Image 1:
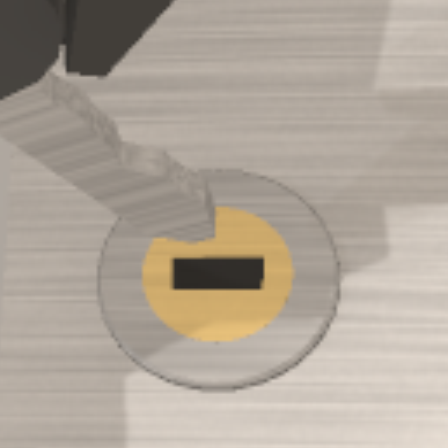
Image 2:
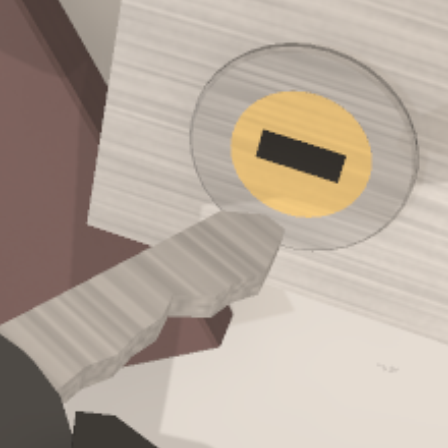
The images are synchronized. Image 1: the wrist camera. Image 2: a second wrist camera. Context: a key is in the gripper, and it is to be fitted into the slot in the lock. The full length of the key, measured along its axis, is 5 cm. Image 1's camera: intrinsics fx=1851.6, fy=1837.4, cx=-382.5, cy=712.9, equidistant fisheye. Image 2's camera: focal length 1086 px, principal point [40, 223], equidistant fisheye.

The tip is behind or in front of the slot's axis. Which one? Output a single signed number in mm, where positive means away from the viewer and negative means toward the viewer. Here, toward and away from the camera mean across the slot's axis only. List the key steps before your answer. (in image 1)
Image 1: tip at [204, 227], slot at [217, 273]
Image 2: tip at [272, 232], slot at [300, 156]
Let g be the gap along the axis, d the offset away from image 1's camera, and s the offset to the right in image 1
s ≈ -0.3 mm
In image 1 it looks 3.9 mm out along the axis: 0.46 g + 0.89 d = 3.9
In image 2 it looks 6.9 mm out along the axis: 0.53 g - 0.82 d - 0.22 s = 6.9
Solving: g = 10.9 mm, d = -1.3 mm
=> -1.3

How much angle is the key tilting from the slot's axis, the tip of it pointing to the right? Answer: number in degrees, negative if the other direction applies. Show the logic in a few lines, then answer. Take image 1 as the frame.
Tip at [204, 227]
20 mm back along its center line: [56, 121]
If it were straight, that would be at [175, 97]
The difference has a component of 123.1 px to the left
At about 13.52 px/mm, that's 123.1 / 13.52 = 9.1 mm
Its tail end leans asin(9.1 / 20) = 27° that way, so its tip points to the right
=> 27

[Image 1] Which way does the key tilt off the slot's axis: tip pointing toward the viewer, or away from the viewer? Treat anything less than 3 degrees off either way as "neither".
toward
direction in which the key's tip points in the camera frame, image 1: [0.76, 0.21, 0.61]
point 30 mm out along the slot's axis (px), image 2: [216, 368]
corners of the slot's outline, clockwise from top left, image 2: [262, 128], [346, 155], [337, 183], [255, 156]
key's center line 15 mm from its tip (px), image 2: [146, 304]
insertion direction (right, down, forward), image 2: [0.38, -0.55, 0.75]
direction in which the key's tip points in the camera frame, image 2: [0.76, -0.36, 0.54]
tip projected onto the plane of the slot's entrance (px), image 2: [297, 167]
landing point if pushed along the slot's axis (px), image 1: [217, 286]
